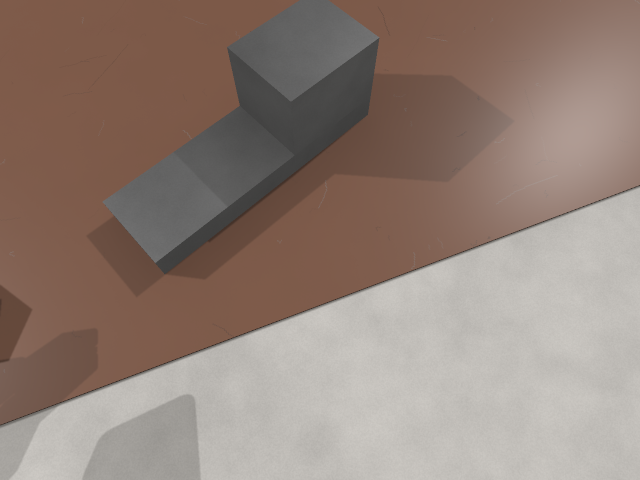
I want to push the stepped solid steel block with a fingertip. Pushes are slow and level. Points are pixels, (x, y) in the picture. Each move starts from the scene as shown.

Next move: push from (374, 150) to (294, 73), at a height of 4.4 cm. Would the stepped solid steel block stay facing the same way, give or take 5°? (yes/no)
no

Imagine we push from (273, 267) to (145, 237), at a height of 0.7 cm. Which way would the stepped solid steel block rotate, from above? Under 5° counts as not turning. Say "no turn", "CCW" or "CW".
CW

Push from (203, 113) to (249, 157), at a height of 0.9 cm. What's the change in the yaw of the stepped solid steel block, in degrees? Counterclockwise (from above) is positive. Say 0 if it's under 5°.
31

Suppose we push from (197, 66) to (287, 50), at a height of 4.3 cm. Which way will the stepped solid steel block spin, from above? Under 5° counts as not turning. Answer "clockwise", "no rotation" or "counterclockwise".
clockwise

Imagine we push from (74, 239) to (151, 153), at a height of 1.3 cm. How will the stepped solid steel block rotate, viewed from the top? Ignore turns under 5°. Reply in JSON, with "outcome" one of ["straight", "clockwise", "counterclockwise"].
{"outcome": "clockwise"}

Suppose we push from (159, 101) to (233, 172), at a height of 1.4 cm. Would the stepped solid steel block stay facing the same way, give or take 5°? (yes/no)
no

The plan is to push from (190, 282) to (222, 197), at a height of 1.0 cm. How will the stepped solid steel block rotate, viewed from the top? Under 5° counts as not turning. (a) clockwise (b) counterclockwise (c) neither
a
